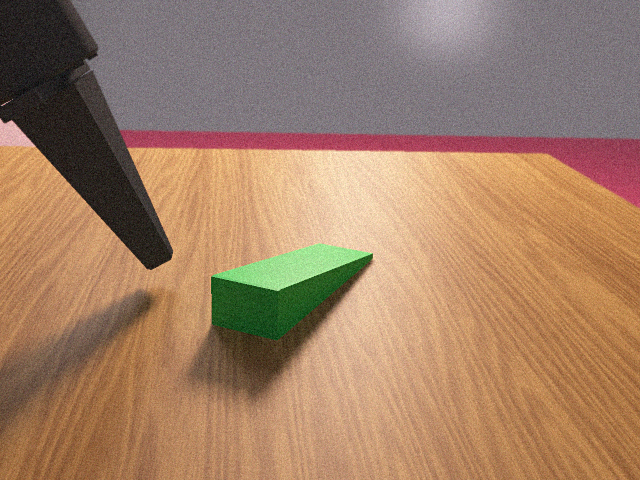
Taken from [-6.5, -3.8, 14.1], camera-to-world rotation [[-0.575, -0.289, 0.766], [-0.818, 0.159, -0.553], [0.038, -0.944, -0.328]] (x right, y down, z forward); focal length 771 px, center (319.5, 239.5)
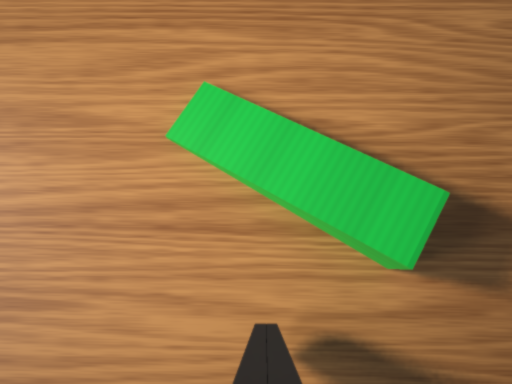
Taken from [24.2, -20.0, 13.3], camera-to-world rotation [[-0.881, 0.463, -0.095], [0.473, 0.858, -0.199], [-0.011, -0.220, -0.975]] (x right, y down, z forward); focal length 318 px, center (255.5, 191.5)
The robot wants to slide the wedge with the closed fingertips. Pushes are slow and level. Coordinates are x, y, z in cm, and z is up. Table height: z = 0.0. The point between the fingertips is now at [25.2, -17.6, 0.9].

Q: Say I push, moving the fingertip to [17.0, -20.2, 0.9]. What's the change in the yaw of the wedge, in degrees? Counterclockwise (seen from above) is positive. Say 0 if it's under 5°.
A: 41

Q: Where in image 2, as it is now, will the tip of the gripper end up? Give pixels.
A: [413, 171]

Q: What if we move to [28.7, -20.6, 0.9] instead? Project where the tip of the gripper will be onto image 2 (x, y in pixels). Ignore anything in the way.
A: [143, 307]
